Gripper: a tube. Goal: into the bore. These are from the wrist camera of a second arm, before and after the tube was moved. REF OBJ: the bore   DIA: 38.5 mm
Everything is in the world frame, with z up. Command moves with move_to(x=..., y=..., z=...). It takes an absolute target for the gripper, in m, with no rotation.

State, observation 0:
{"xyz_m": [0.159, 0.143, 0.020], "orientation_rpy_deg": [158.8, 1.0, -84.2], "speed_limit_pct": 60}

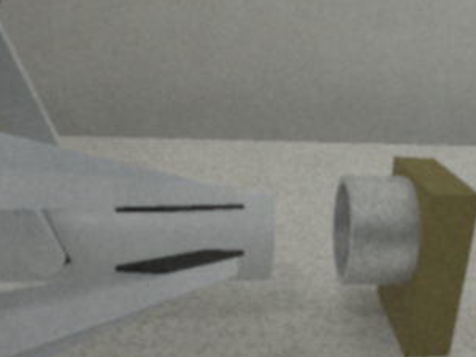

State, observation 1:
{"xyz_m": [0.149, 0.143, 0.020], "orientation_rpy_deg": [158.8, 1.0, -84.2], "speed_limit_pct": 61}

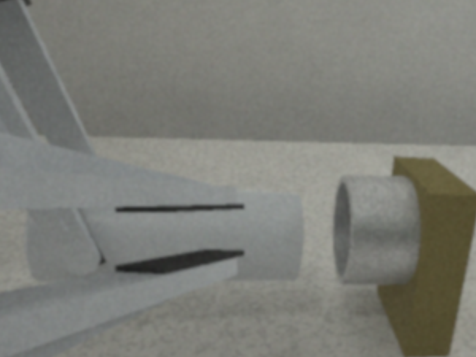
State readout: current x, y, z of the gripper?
[0.149, 0.143, 0.020]

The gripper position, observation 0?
[0.159, 0.143, 0.020]
